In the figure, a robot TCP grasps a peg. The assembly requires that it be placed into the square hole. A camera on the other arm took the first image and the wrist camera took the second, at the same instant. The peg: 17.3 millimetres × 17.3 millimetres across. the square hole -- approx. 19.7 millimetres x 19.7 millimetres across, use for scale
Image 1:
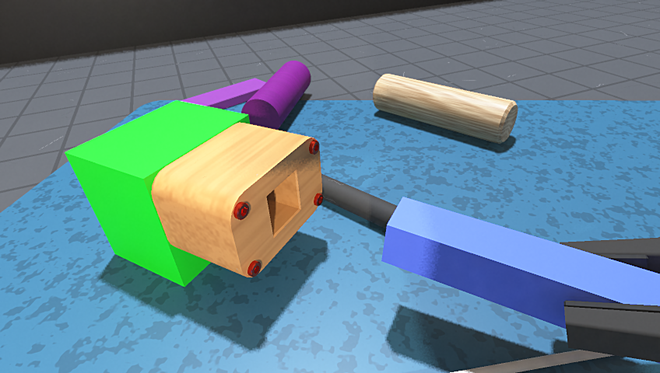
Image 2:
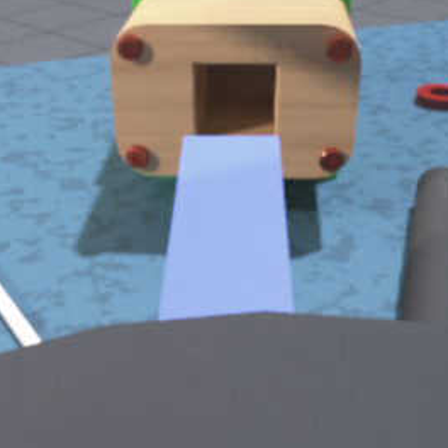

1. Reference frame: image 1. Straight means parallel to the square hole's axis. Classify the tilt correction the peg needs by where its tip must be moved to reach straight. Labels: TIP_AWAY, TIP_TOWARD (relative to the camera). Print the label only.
TIP_AWAY
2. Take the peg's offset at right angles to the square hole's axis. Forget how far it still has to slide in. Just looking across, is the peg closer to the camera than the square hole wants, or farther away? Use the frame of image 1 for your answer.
closer
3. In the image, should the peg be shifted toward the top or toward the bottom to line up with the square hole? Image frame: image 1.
Toward the bottom
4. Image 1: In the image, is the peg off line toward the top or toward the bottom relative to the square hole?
Toward the top
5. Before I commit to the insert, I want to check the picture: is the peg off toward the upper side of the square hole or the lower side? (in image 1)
It's off toward the upper side in the picture.
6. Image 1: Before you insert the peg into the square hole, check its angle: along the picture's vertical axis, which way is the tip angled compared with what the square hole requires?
Up
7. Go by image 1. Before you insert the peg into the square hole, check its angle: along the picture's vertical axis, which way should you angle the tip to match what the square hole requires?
Down
